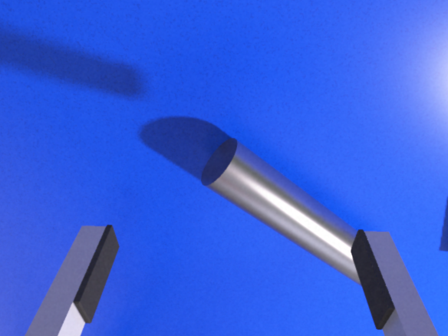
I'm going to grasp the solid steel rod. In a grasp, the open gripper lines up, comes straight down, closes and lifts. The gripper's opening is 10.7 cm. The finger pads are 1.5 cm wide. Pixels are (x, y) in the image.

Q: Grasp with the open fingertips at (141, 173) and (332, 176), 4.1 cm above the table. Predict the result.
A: The fingers miss it, and close on air.
